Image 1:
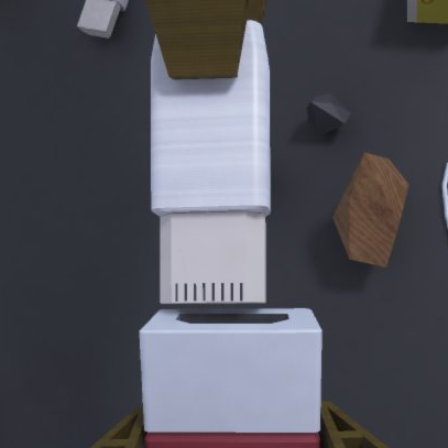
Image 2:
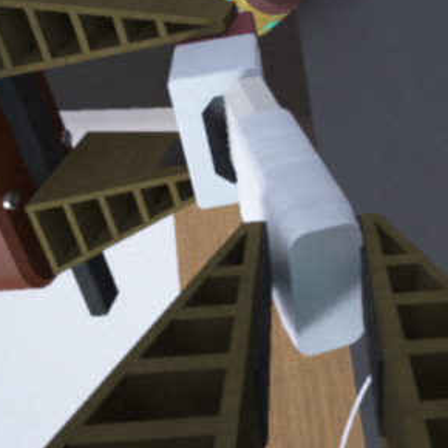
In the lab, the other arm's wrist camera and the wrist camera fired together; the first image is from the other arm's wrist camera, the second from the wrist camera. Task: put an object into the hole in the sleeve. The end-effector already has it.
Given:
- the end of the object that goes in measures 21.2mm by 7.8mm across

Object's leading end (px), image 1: (212, 303)
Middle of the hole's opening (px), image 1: (232, 318)
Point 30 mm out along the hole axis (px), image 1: (230, 157)
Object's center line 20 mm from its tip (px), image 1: (211, 204)
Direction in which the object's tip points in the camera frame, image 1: [0.01, 1.00, -0.01]
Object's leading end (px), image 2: (245, 124)
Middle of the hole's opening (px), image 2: (227, 140)
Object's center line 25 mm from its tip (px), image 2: (276, 185)
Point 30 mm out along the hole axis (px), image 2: (227, 226)
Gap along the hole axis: 2.0 mm
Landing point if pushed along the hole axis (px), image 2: (245, 119)
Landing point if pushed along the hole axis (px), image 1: (212, 313)
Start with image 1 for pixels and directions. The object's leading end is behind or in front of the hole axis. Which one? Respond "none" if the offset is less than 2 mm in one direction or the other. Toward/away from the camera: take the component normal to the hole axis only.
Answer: Behind
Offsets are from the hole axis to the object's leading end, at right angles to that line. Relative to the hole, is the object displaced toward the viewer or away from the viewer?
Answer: Away from the viewer
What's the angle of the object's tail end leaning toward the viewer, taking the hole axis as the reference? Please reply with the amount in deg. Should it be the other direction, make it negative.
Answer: -11
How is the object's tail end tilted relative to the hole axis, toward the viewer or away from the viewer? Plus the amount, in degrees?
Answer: 11° away
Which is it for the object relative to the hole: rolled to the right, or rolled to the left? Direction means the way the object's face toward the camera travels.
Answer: Left
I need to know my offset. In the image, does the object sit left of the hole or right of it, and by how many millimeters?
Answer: Left of it, 3.9 mm
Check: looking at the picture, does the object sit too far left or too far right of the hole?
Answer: Too far left
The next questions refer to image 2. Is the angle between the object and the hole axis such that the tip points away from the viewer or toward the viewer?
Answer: Away
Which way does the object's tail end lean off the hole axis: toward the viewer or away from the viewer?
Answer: Toward
